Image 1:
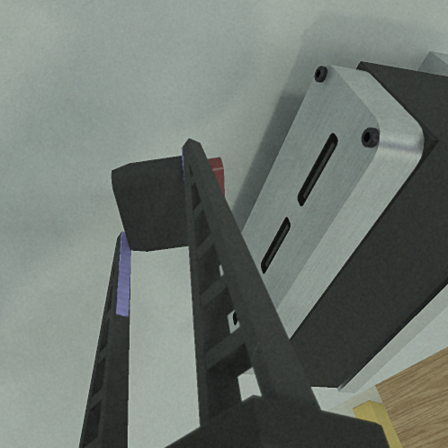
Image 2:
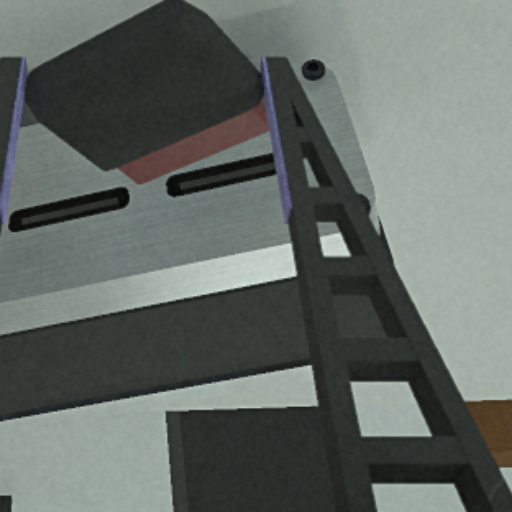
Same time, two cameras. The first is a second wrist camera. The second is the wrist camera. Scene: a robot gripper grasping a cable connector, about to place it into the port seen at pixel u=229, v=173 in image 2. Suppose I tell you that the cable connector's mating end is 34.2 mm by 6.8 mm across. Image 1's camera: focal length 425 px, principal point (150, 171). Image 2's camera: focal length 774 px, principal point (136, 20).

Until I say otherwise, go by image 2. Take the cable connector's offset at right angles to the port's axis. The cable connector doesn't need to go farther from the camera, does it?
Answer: Yes, it does.

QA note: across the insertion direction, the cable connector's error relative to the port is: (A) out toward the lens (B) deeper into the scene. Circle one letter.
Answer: A

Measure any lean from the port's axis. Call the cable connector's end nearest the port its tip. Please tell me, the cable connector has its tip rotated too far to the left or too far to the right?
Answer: Too far to the right.

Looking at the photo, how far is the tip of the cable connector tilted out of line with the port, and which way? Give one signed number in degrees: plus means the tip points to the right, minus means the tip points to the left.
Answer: 19.0°

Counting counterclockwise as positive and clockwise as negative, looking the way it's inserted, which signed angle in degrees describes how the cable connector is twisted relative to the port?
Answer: -3.1°

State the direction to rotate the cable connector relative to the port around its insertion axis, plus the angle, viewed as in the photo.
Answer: counterclockwise, 3.1°
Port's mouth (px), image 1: (316, 171)
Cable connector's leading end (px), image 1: (223, 198)
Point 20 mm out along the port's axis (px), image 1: (268, 165)
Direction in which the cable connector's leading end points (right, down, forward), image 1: [0.99, -0.14, -0.05]
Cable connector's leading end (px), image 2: (202, 145)
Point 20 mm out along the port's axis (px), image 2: (213, 126)
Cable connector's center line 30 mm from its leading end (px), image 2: (115, 66)
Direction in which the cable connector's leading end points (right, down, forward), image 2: [0.58, 0.57, 0.58]
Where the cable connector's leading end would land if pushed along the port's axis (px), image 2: (242, 250)
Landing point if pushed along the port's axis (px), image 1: (337, 212)
